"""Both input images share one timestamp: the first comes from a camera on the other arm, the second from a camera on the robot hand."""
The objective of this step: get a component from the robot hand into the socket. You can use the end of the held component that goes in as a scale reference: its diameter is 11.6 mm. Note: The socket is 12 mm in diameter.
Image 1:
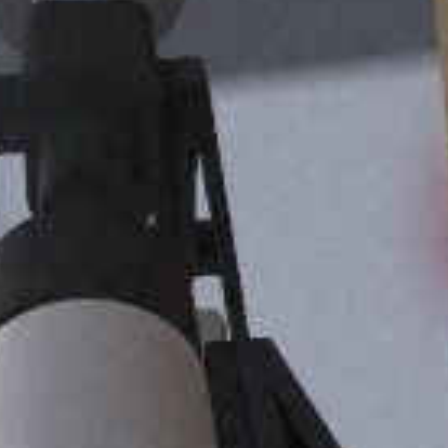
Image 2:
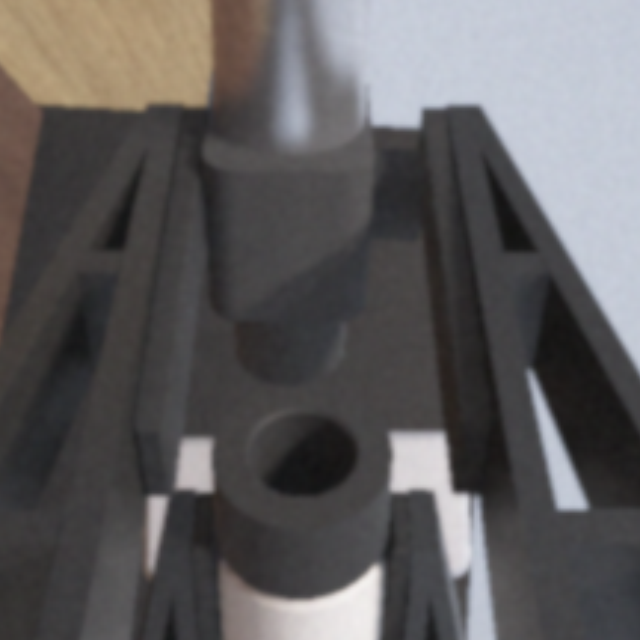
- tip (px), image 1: (95, 210)
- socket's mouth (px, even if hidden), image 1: (84, 302)
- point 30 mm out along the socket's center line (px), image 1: (80, 154)
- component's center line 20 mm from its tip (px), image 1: (90, 113)
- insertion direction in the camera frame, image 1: [0.05, 0.65, -0.76]
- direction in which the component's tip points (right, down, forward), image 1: [0.05, 0.70, -0.71]
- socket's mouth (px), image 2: (302, 450)
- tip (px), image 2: (289, 350)
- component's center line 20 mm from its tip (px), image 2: (289, 193)
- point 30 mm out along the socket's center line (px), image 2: (302, 244)
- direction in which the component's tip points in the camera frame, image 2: [-0.03, 0.85, 0.53]
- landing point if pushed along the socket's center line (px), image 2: (290, 436)
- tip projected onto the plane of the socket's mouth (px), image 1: (98, 283)

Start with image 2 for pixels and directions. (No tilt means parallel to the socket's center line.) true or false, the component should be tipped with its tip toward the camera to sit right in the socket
false

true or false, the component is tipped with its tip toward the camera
true

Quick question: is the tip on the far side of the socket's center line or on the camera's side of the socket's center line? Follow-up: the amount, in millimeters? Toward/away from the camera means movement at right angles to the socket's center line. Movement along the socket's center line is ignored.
2.1 mm to the far side
